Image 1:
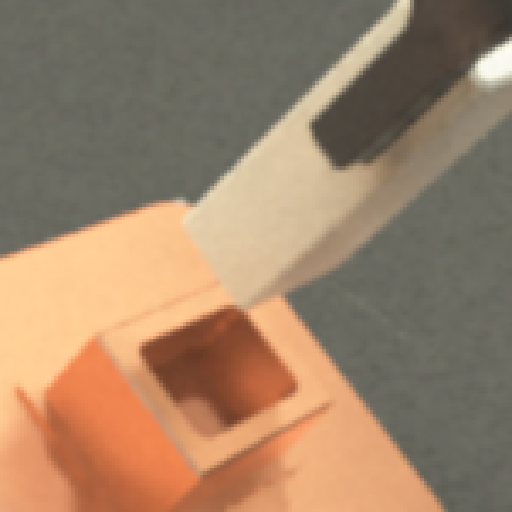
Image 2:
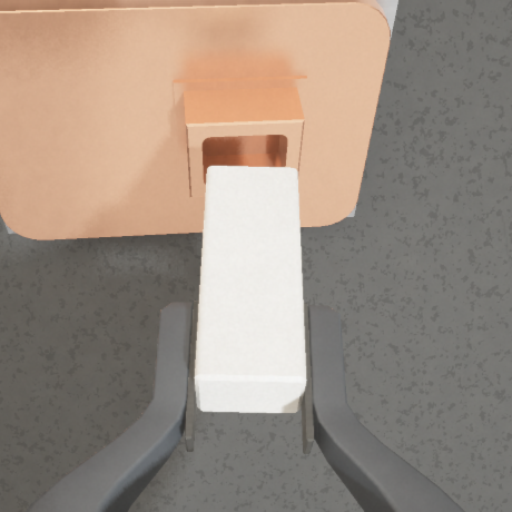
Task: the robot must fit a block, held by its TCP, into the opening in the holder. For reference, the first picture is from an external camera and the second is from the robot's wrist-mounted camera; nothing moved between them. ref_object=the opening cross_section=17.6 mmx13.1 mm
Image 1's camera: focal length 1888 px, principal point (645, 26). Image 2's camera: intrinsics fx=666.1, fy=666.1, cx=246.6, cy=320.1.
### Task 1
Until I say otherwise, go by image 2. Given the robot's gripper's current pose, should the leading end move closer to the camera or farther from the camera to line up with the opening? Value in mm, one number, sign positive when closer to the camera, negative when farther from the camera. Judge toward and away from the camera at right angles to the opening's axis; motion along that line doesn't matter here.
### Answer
-6.2
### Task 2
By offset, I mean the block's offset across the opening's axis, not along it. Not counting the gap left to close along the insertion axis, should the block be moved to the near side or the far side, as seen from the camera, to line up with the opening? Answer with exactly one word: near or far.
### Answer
far
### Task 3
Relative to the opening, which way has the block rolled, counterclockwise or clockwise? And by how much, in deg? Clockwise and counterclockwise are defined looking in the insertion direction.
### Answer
0°
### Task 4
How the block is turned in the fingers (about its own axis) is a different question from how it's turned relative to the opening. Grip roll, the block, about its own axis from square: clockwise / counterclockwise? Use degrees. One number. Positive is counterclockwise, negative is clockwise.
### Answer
0
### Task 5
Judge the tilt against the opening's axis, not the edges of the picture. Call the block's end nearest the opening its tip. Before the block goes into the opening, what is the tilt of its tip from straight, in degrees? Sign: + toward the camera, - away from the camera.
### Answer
+4°
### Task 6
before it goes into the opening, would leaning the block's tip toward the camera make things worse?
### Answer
yes
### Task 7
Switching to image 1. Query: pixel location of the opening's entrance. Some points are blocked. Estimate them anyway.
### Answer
(221, 369)
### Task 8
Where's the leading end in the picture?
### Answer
(261, 245)
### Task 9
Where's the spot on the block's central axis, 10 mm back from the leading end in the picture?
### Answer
(310, 197)
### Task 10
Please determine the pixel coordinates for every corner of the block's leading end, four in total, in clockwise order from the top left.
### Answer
(183, 226), (281, 184), (334, 263), (239, 309)
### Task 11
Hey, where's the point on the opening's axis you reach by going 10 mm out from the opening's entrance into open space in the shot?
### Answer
(270, 317)
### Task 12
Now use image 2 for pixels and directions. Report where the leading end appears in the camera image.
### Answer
(251, 187)
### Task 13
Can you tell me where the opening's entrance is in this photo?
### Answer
(244, 161)
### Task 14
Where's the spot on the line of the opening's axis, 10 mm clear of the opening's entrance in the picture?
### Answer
(249, 193)
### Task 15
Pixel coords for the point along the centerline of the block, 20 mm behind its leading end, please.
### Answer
(250, 272)
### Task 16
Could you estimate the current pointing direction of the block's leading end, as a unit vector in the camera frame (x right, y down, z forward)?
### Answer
[0.01, -0.84, 0.54]
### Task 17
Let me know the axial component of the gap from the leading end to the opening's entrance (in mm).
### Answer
15.2
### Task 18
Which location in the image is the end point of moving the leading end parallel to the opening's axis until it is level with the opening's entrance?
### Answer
(244, 137)
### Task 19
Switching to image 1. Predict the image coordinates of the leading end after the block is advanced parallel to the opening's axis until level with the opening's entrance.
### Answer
(187, 325)
